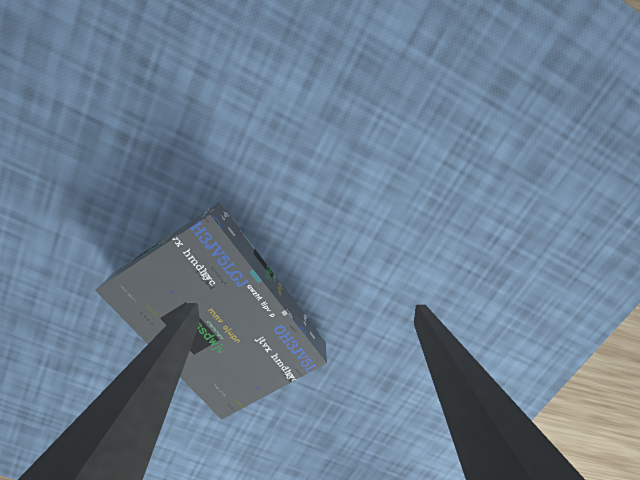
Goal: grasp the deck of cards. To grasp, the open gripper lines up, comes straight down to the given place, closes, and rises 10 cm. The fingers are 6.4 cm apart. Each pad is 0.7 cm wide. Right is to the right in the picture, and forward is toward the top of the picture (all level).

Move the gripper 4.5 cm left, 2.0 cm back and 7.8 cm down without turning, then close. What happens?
A finger hits the deck of cards on the way in.
